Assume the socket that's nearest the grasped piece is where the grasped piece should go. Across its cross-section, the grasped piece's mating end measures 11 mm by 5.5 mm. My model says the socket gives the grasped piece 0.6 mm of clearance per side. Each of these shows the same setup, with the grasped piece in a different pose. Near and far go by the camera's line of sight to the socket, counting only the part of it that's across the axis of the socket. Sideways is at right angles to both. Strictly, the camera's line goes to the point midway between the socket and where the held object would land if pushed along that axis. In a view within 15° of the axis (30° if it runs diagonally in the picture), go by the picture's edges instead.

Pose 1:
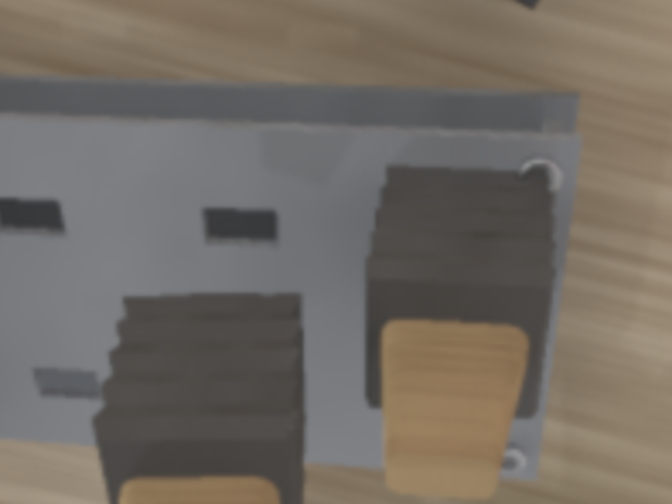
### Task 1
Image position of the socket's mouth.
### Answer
(240, 227)

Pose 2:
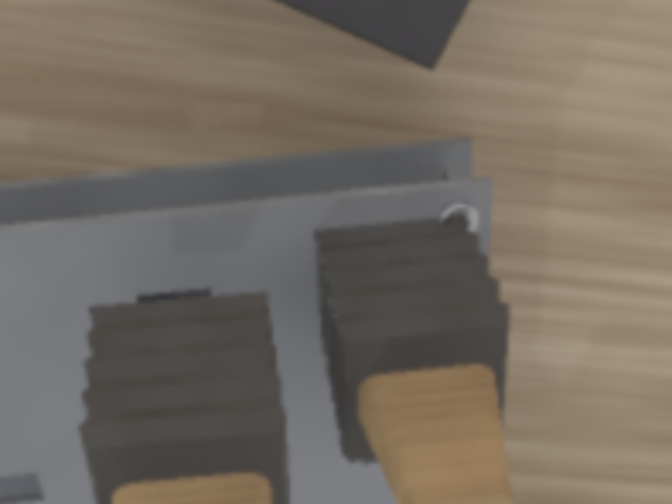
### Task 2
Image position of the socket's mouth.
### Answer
(175, 309)

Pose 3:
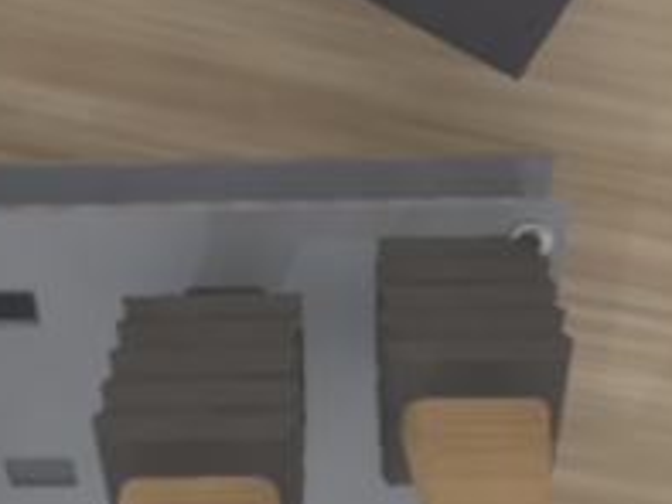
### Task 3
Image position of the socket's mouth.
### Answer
(226, 306)

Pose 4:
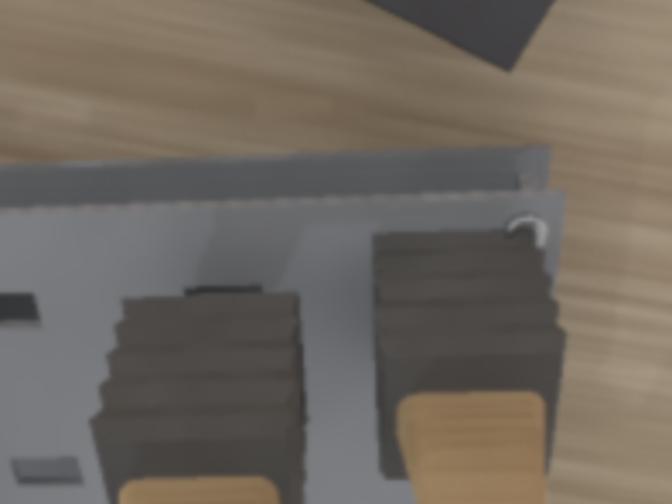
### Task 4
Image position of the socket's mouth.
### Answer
(224, 304)

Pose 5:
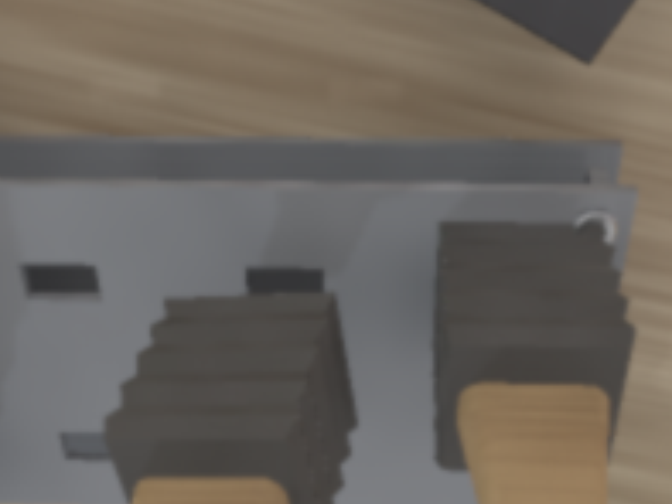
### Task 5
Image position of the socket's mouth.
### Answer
(285, 286)

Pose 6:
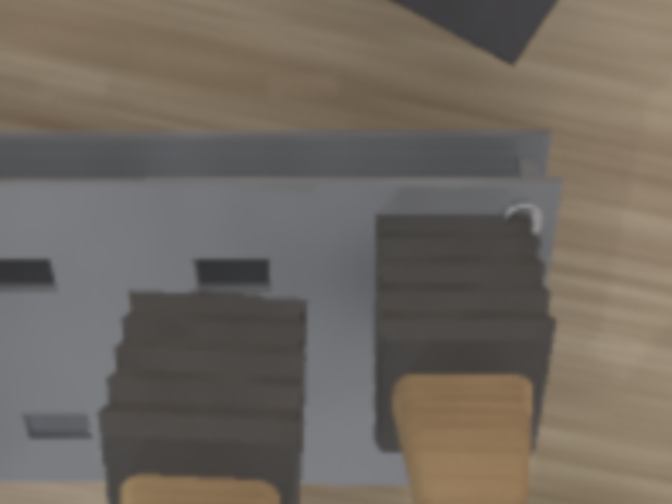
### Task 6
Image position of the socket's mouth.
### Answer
(232, 276)

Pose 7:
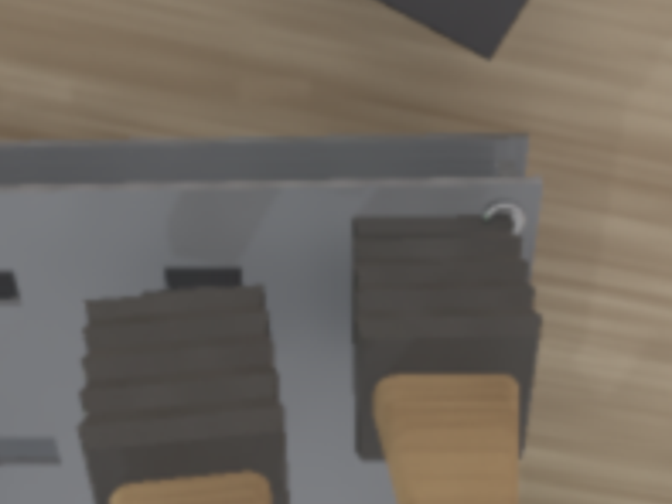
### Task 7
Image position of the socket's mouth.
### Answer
(204, 285)

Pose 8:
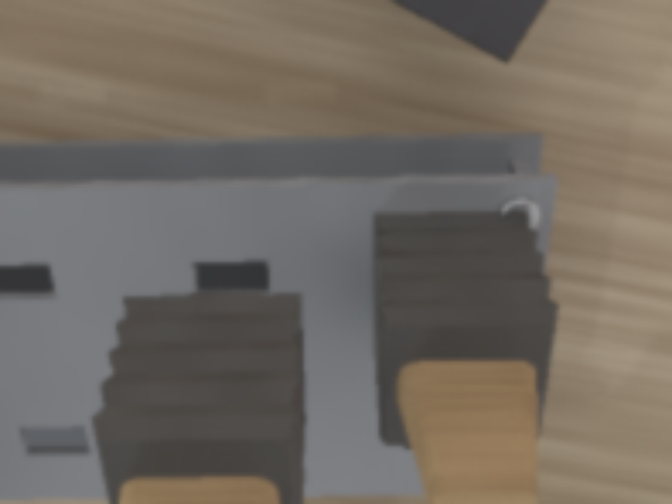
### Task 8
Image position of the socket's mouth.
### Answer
(232, 279)
